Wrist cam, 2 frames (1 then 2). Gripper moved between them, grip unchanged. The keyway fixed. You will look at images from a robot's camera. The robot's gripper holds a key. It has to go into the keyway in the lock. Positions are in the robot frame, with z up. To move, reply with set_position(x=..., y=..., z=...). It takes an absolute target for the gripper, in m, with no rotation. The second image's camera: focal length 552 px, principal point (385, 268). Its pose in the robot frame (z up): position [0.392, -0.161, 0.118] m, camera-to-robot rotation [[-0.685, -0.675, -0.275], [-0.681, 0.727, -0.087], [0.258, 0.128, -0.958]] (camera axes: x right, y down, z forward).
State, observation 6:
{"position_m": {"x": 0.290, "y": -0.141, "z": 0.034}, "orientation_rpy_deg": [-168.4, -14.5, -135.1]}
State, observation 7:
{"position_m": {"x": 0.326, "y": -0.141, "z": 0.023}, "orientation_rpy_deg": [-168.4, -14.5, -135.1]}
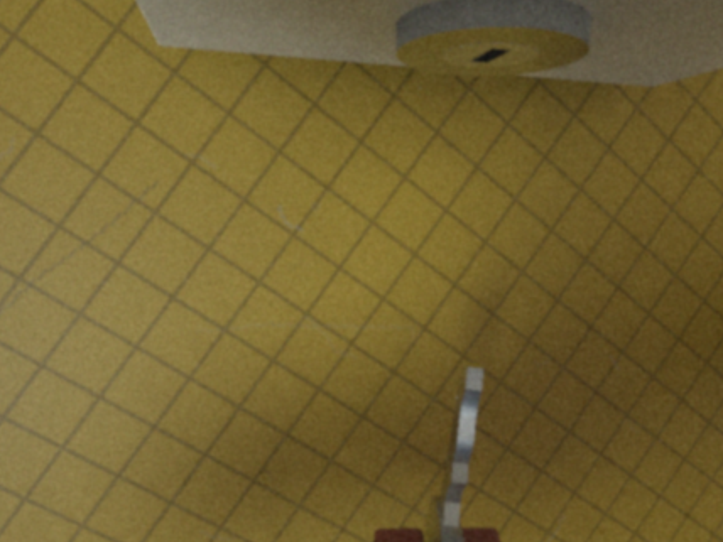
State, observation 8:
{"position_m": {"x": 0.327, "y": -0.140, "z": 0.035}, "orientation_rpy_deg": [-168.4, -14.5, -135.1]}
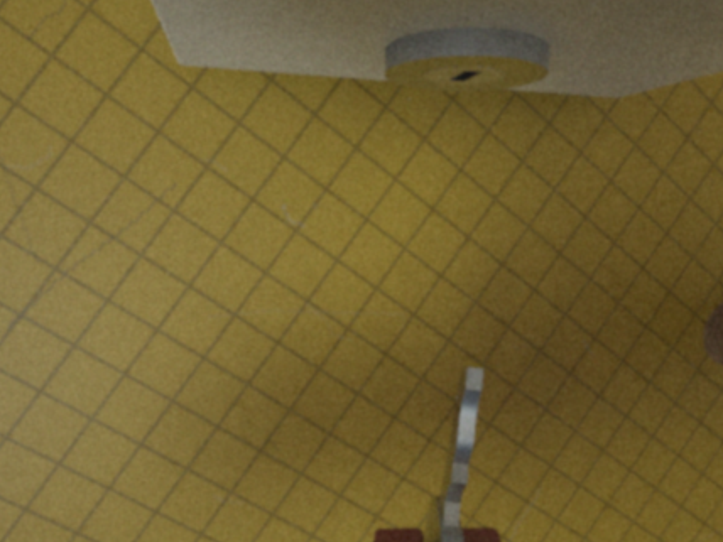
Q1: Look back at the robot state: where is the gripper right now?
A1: {"x": 0.327, "y": -0.140, "z": 0.035}
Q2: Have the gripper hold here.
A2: set_position(x=0.327, y=-0.140, z=0.035)
